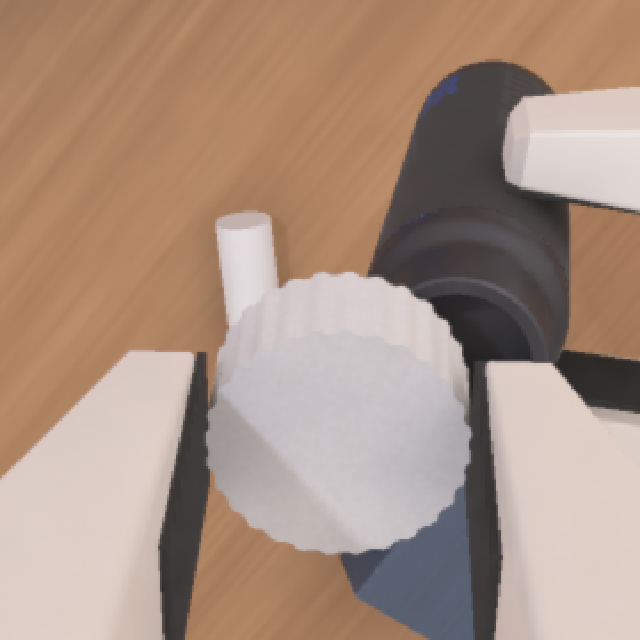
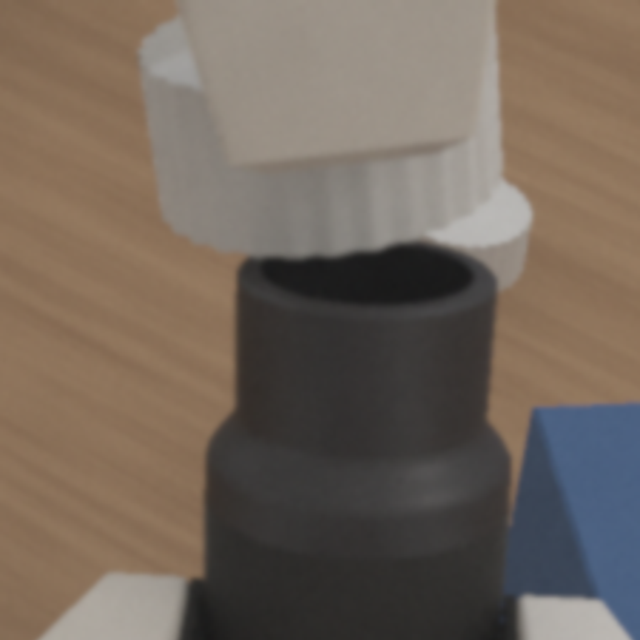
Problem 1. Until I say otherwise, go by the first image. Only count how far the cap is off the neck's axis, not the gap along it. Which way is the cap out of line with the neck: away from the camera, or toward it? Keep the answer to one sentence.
It is out of line away from the camera.

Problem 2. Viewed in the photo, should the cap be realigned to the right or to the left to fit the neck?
Right

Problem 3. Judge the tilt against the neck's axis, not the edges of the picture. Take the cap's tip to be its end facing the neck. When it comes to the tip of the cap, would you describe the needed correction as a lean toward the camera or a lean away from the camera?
Away

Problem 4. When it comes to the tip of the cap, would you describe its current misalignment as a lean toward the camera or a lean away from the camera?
Toward

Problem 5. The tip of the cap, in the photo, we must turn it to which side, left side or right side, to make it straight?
right

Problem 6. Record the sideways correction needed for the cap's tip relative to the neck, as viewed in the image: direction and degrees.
Right, 7°

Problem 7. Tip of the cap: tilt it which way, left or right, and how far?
7° to the right
